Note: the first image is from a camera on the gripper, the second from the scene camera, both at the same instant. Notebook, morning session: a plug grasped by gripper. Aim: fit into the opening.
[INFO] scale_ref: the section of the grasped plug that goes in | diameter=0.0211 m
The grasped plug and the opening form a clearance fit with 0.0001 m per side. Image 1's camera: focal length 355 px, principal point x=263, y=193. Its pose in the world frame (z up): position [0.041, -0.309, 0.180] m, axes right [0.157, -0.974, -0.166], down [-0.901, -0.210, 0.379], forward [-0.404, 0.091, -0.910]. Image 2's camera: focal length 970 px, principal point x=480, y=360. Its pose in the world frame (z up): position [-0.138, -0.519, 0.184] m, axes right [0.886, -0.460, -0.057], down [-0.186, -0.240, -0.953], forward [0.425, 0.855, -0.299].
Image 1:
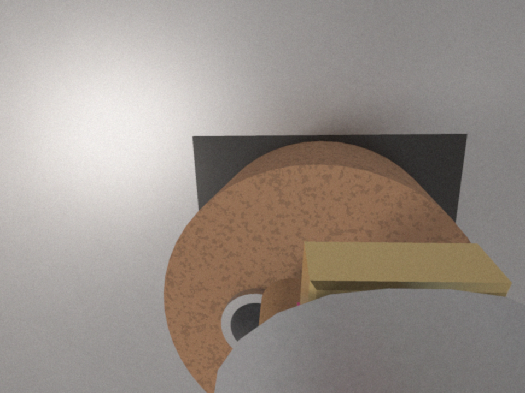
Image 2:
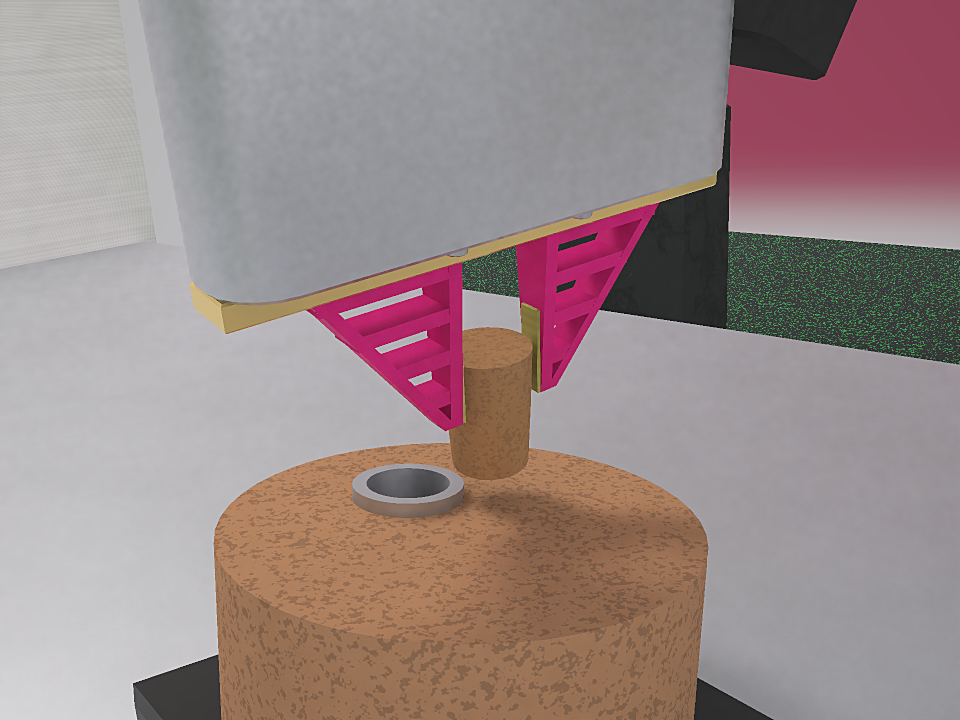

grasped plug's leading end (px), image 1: x=291, y=301
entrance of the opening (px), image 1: x=259, y=328
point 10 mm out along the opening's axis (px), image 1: x=253, y=347
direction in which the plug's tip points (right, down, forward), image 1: [0.02, -0.46, 0.89]
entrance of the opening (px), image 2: x=408, y=482
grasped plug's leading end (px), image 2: x=490, y=458
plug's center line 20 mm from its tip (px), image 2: x=487, y=389
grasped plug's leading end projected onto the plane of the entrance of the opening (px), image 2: x=489, y=483
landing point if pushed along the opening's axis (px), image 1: x=293, y=290

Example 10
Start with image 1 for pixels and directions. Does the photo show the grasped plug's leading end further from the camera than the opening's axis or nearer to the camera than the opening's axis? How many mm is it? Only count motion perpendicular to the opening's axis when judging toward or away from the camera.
nearer, 19.0 mm

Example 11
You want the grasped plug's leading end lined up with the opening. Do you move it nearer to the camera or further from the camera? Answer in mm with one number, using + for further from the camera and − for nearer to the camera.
+19.0

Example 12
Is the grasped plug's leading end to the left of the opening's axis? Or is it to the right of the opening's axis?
right

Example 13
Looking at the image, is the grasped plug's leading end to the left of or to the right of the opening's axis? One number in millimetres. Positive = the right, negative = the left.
+8.6

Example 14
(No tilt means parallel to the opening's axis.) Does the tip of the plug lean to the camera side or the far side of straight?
It leans to the camera side, by 9°.

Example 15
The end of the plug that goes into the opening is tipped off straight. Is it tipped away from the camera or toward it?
toward

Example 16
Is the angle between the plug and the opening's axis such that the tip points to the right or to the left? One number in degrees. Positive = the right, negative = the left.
-11

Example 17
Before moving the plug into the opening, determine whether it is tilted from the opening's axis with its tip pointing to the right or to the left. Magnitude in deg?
left, 11°
